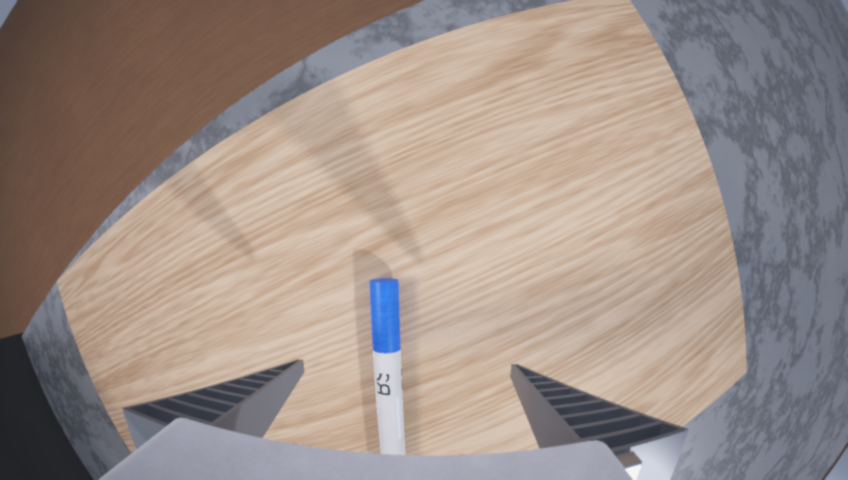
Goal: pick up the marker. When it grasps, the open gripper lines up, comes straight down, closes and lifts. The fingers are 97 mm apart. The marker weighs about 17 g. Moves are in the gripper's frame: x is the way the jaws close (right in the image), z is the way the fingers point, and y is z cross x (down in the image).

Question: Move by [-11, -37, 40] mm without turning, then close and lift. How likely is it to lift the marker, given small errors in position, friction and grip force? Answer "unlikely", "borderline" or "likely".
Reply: borderline

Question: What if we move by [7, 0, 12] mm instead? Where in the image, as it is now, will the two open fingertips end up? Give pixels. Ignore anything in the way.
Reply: [325, 357] and [518, 359]

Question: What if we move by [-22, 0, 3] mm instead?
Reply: [265, 359] and [462, 370]

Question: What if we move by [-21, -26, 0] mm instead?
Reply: [259, 310] and [466, 317]

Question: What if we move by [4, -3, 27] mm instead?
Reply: [327, 343] and [506, 345]

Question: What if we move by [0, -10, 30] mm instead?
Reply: [321, 328] and [498, 331]

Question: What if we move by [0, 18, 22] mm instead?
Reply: [320, 379] and [498, 383]

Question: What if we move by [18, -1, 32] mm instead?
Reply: [353, 343] and [528, 343]
